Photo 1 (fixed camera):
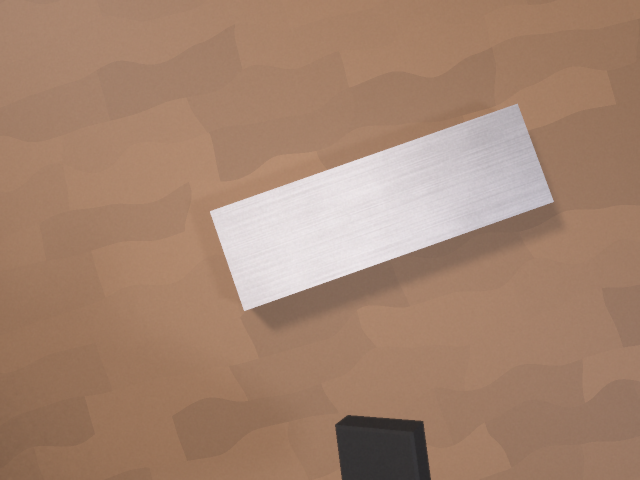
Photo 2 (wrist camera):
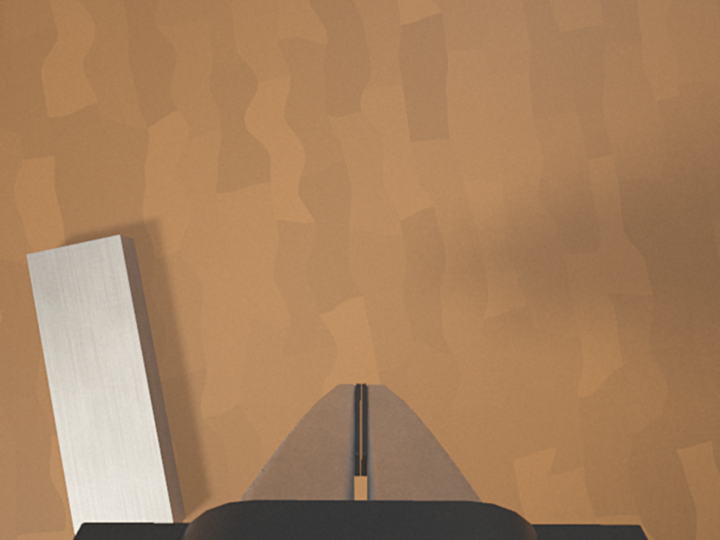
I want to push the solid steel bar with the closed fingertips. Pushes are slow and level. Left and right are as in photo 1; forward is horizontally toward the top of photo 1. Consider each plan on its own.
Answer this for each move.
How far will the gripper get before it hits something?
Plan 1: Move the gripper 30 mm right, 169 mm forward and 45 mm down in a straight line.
All the way
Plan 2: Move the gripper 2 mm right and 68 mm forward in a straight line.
All the way
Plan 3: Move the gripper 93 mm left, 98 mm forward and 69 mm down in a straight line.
About 100 mm
